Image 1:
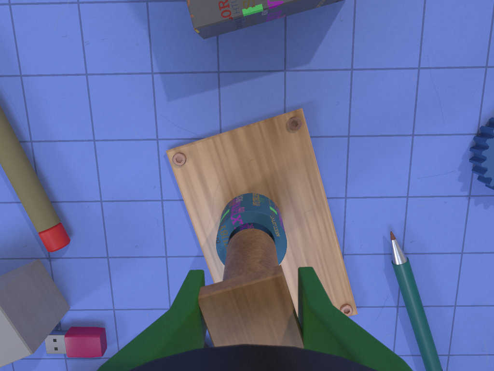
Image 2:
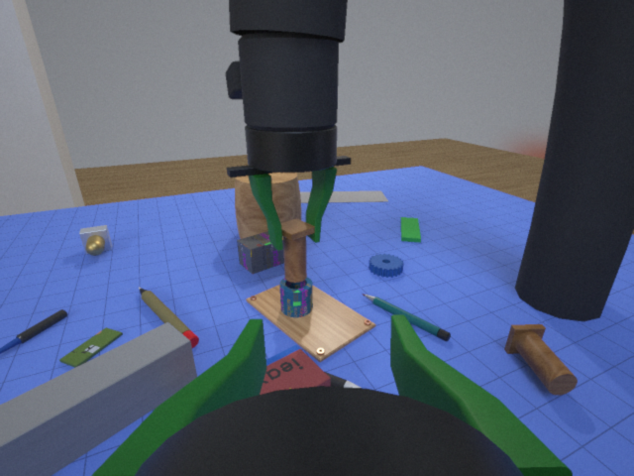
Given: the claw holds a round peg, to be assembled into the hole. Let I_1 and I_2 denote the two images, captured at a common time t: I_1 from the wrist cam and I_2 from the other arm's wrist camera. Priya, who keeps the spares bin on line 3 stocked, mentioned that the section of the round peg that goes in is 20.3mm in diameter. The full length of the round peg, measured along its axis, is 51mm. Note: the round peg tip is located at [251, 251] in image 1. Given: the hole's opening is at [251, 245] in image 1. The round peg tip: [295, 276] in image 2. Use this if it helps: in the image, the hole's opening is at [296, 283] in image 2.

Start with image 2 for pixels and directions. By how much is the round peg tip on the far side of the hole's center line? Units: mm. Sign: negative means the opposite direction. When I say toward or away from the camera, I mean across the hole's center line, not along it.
0.1
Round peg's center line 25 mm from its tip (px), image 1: [251, 281]
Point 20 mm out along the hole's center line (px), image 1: [251, 266]
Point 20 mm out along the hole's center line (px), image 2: [295, 264]
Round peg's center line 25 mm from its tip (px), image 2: [295, 252]
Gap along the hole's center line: 6.8 mm
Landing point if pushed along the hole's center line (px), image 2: [296, 282]
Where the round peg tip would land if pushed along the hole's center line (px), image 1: [251, 244]
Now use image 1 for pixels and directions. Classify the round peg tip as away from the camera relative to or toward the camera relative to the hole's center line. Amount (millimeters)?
Toward, 0.1 mm
